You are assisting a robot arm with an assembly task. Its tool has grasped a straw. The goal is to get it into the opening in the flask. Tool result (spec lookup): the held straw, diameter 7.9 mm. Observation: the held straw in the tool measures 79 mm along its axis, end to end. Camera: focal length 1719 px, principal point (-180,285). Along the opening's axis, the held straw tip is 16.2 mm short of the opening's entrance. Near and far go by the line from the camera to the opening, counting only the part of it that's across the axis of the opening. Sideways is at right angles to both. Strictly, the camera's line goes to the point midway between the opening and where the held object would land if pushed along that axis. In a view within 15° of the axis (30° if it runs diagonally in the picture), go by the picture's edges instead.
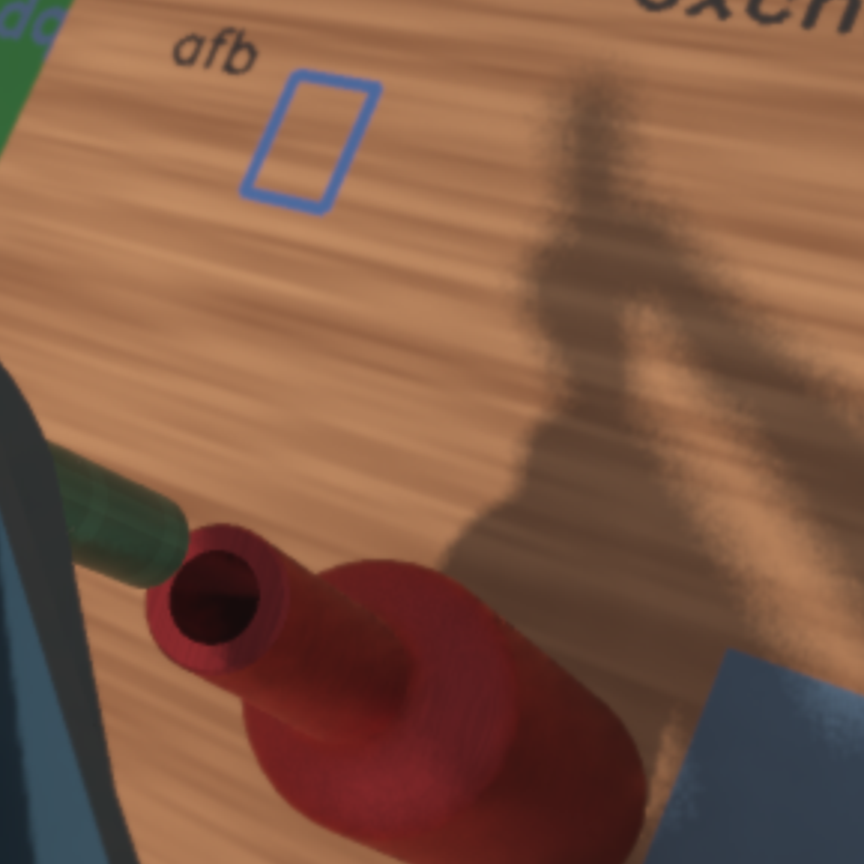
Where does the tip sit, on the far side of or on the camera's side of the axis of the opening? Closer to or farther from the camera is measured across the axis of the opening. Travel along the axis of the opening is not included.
camera's side

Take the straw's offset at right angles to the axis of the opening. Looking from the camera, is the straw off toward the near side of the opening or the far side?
Near side

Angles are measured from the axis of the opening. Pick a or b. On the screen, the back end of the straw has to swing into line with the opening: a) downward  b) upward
b

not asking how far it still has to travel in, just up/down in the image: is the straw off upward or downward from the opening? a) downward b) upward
b

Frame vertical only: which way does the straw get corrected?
Toward the bottom

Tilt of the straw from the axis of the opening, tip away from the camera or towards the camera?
towards
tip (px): (146,540)
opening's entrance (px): (213,597)
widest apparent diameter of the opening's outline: 97 px
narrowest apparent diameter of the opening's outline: 89 px
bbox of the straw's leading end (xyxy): [105, 493, 189, 588]
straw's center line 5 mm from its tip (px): (113,526)
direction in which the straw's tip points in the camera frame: [0.66, 0.33, 0.68]
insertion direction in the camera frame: [0.58, 0.38, 0.72]
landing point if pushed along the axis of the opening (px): (228,591)
